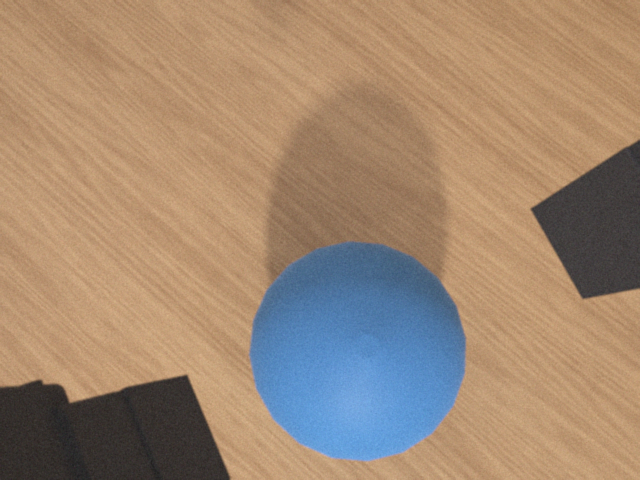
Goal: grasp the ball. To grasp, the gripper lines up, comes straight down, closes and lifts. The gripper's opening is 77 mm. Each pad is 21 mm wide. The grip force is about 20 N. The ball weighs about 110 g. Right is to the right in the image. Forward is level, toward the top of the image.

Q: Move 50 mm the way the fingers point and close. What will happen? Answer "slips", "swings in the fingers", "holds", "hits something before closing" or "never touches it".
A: slips
